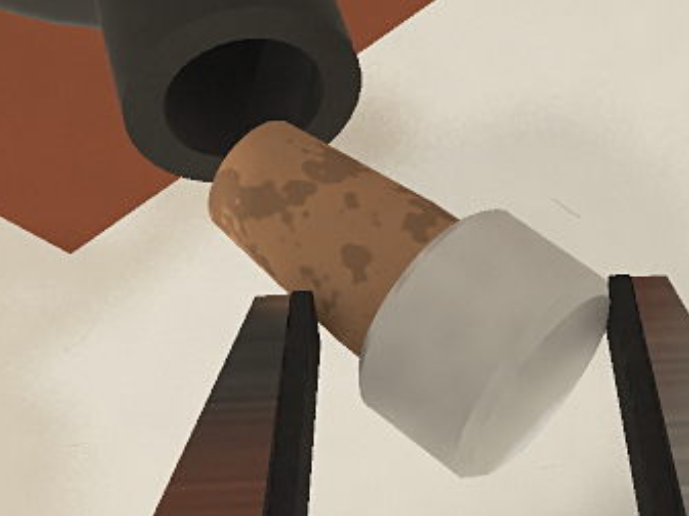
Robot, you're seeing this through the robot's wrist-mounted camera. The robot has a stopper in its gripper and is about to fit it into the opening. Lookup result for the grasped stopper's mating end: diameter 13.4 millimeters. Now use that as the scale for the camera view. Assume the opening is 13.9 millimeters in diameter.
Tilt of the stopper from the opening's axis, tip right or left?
left

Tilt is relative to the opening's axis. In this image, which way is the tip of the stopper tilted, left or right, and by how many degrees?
Left, 32 degrees

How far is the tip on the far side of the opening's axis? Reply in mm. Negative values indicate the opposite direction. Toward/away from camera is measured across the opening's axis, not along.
1

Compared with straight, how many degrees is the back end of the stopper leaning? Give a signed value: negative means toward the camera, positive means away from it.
+5°

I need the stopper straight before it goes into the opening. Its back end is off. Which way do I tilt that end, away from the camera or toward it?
Toward the camera.

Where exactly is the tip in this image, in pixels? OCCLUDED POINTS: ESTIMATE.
(253, 175)

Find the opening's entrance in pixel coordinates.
(245, 100)

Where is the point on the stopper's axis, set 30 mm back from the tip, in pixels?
(536, 381)

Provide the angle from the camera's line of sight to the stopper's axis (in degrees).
60 degrees

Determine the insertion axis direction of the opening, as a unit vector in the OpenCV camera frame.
[-0.30, -0.82, 0.49]

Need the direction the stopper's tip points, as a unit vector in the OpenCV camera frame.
[-0.76, -0.57, 0.30]

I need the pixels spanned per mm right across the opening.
11.8

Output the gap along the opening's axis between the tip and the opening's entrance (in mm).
7 mm

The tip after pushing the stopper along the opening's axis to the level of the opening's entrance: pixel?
(234, 112)
